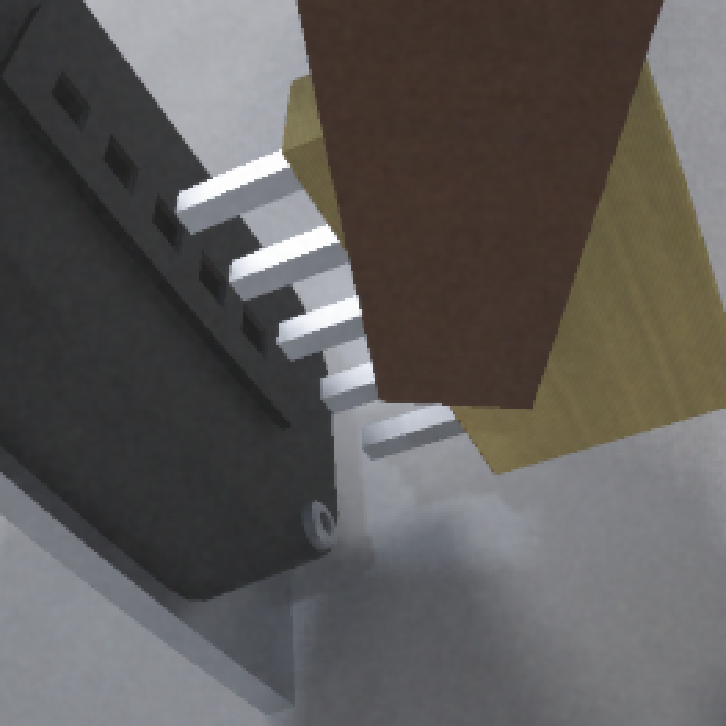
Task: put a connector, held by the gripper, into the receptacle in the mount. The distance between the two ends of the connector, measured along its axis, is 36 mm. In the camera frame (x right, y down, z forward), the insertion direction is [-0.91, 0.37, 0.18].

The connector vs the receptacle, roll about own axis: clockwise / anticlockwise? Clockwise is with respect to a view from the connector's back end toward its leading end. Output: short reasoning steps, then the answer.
Across its leading end, its midline runs from (177, 203) to (371, 451)
Matched to the receptacle, that would run from (179, 195) to (371, 458)
So it's rolled about 3° anticlockwise
So: Anticlockwise
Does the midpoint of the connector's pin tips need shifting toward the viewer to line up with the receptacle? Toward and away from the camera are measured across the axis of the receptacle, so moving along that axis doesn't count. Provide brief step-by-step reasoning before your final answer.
Leading end at (285, 342), receptacle at (168, 224)
Gap along the axis ≈ 9.2 mm
Pushed straight in, it lands at (197, 382)
Its miss has a component of 42.5 px toward the viewer
Scale that way ≈ 4.43 px/mm
Offset = 42.5 / 4.43 = 9.6 mm
So: No
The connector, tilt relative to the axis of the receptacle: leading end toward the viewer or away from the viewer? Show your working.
If it were straight, the connector would be seen about 70° from end-on
It's seen about 67° from end-on
Its back end leans 70 - 67 = 3° toward the viewer, so its leading end points away from the viewer
So: Away
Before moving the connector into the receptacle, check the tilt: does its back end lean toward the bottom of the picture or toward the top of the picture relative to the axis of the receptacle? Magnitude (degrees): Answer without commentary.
5° down
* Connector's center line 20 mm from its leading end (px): (502, 268)
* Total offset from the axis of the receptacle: 17.3 mm
